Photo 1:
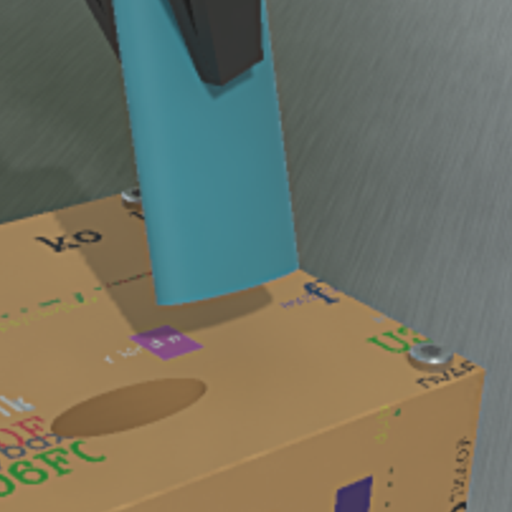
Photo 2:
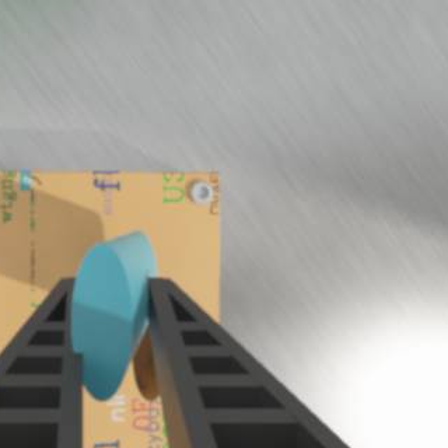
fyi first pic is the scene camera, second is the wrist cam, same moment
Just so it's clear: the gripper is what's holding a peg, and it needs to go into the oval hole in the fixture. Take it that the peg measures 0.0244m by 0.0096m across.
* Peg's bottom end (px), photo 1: [229, 284]
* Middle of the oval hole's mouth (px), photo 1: [130, 406]
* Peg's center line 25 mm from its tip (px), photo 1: [204, 104]
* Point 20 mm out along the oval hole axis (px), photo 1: [136, 269]
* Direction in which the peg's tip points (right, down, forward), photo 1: [0.13, 0.96, 0.23]
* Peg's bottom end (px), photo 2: [137, 279]
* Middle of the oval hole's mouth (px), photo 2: [150, 354]
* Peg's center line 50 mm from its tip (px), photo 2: [113, 308]
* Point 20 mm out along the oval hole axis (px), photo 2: [171, 373]
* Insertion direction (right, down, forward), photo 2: [-0.15, -0.04, 0.99]
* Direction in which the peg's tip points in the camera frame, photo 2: [0.16, -0.02, 0.99]
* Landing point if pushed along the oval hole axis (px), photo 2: [129, 275]
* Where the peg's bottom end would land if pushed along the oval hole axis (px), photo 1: [224, 348]
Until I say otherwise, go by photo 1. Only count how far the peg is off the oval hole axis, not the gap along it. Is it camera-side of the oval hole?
No.
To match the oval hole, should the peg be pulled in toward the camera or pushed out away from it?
Pulled in
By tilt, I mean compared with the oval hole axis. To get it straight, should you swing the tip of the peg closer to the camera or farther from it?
farther
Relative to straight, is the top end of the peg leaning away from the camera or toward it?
It leans 15 degrees away from the camera.
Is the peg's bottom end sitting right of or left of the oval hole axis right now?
Right
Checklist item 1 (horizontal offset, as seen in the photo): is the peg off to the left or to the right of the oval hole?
Right
